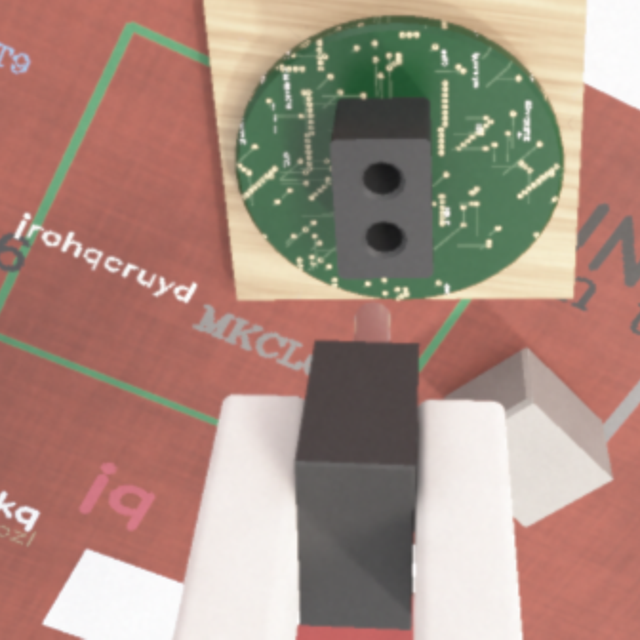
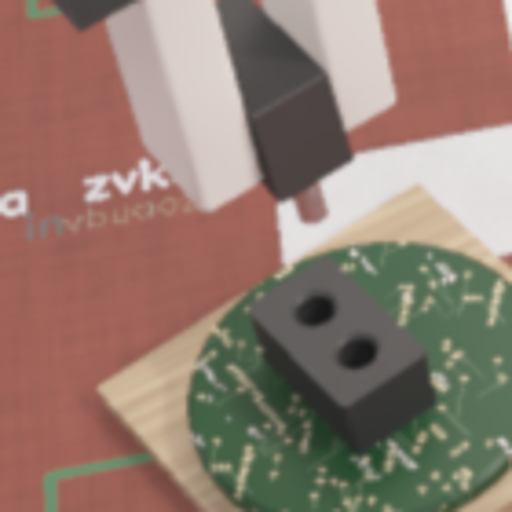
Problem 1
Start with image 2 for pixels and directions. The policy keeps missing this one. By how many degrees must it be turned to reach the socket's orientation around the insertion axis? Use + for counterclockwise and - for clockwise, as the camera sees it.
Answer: 2.2°
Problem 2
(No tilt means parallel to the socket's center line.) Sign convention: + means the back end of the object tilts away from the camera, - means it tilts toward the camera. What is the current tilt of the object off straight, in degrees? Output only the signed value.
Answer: +1.8
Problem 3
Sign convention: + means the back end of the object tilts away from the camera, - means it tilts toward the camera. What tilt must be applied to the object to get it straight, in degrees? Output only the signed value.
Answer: -1.8
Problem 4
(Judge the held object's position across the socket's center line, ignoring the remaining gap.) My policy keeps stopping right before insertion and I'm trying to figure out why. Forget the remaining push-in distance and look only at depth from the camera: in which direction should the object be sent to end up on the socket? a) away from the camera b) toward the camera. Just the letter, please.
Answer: b
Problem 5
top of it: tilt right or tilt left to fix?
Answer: right
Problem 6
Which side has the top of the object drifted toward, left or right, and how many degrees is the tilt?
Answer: Left, 1.5°
